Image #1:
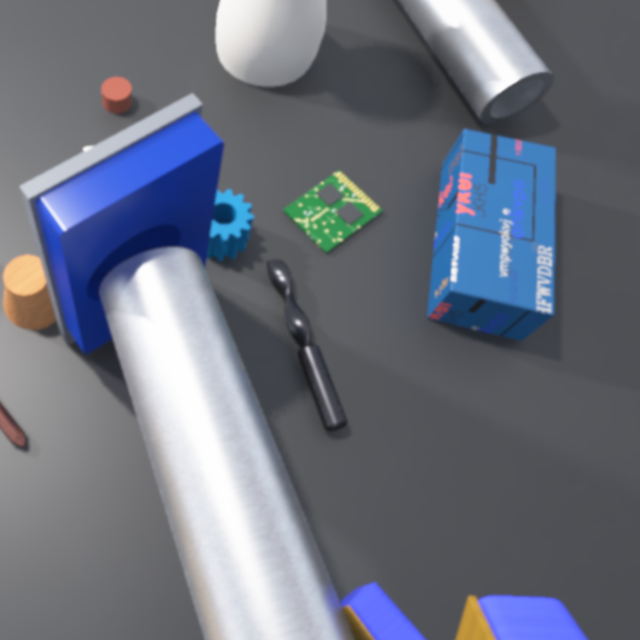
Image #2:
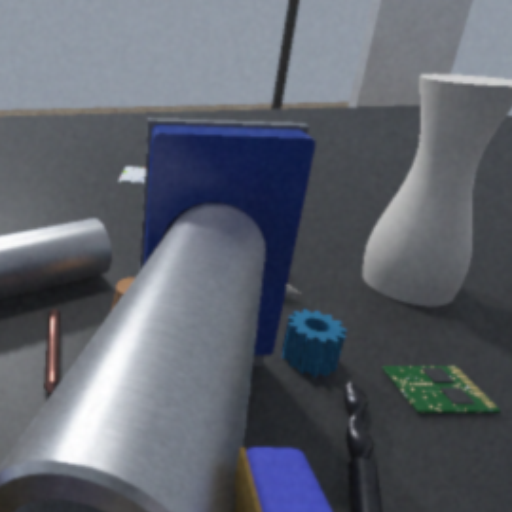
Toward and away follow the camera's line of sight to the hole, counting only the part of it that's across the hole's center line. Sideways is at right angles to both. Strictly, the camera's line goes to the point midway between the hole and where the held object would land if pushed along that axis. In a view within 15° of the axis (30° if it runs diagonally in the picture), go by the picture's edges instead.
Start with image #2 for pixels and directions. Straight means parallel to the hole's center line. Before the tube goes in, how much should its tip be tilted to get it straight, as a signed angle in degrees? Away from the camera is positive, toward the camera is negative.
-11.6°
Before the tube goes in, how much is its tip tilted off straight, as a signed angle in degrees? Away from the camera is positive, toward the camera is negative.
+11.6°
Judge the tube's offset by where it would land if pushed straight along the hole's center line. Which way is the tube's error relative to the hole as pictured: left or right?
Right
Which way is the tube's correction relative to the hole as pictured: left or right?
Left
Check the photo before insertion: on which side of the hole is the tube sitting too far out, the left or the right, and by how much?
The right, 2 mm
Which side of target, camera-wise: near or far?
Near.
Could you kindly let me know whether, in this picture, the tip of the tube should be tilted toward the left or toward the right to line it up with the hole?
The tip should be tilted toward the left.
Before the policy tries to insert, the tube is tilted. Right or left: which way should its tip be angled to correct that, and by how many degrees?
Left, 14.0 degrees
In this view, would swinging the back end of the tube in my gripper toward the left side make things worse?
Yes
